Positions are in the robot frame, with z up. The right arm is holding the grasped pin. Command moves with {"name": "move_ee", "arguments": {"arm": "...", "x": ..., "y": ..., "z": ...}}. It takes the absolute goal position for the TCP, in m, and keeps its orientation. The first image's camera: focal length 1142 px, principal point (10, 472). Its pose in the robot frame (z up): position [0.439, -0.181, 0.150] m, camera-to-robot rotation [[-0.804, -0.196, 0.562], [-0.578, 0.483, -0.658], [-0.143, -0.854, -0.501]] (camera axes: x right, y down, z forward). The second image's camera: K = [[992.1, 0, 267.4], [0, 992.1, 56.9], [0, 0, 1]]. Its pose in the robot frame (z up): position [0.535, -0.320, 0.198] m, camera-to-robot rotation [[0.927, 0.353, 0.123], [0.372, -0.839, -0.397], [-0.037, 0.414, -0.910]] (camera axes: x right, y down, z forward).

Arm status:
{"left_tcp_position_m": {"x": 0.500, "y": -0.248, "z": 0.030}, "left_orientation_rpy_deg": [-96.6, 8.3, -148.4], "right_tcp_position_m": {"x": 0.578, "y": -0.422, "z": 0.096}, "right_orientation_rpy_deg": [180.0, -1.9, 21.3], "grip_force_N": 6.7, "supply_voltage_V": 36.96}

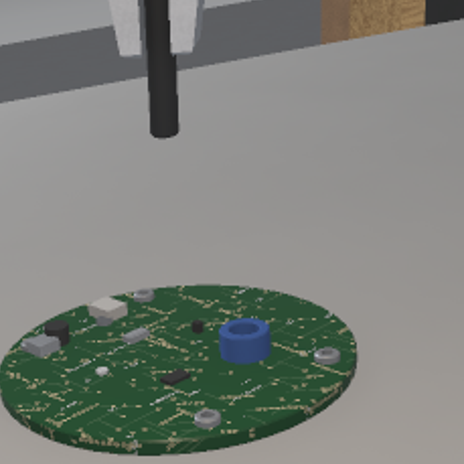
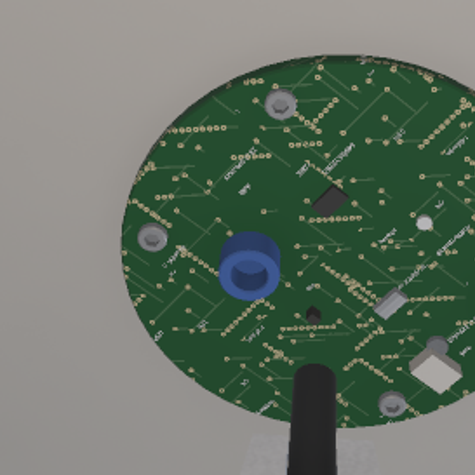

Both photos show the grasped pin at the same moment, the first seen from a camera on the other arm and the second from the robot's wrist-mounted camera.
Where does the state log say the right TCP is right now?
{"x": 0.578, "y": -0.422, "z": 0.096}

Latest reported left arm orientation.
[-96.6, 8.3, -148.4]

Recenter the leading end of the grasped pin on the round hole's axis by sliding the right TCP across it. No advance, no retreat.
{"name": "move_ee", "arguments": {"arm": "right", "x": 0.576, "y": -0.454, "z": 0.096}}
